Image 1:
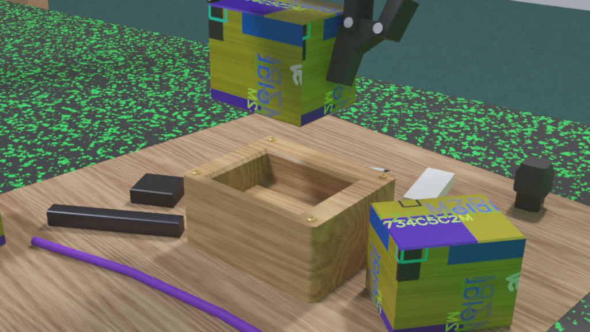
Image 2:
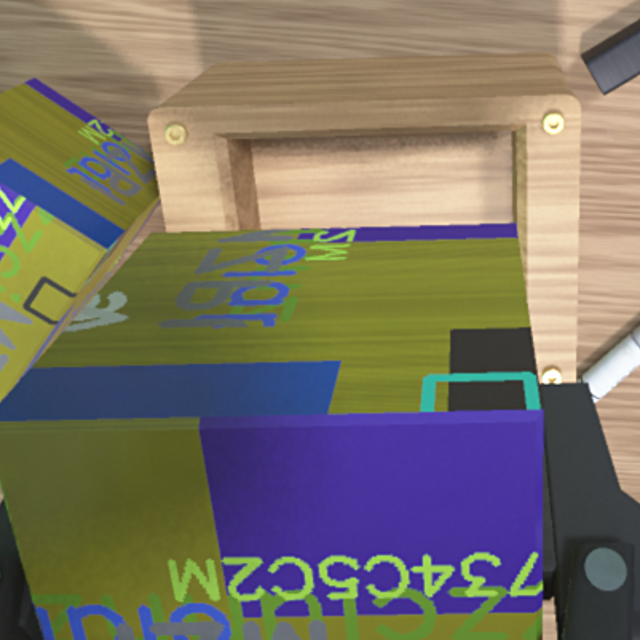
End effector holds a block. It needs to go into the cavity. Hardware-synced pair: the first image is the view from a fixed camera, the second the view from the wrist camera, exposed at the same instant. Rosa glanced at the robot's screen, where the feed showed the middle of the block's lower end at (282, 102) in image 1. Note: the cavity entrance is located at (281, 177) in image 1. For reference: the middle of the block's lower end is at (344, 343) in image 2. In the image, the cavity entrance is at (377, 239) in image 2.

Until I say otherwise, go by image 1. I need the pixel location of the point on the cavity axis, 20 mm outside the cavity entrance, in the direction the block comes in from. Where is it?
(282, 141)
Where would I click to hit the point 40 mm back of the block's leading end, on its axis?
(283, 19)
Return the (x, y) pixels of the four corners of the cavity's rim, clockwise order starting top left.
(209, 176), (267, 149), (354, 179), (299, 212)
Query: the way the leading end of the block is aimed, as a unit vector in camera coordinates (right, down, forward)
[-0.02, 0.91, 0.42]
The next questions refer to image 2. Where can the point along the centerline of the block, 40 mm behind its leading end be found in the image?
(293, 537)
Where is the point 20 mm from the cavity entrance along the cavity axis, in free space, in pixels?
(366, 285)
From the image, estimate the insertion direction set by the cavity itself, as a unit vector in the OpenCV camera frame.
[0.00, -0.33, 0.94]
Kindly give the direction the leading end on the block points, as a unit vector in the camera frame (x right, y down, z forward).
[0.01, -0.33, 0.94]
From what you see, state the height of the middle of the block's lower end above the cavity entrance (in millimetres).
41 mm
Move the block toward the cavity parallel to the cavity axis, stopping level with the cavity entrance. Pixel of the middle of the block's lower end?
(371, 235)
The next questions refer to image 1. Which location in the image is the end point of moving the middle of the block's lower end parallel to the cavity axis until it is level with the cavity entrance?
(282, 179)
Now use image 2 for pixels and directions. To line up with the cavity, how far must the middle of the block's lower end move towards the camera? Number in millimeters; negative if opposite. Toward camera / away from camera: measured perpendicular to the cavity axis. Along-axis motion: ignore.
-1
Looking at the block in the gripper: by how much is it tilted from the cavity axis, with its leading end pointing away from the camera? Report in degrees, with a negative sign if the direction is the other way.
0
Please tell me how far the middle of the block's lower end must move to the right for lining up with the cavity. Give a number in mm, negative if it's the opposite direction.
1
